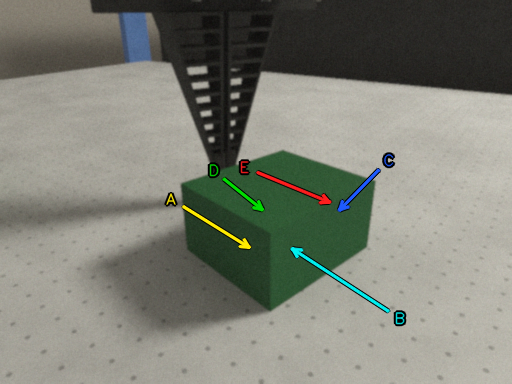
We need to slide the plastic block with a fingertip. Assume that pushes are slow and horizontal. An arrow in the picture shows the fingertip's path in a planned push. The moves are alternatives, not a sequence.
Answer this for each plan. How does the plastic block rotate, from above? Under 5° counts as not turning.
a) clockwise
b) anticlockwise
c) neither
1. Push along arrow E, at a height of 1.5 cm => a
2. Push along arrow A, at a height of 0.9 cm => b
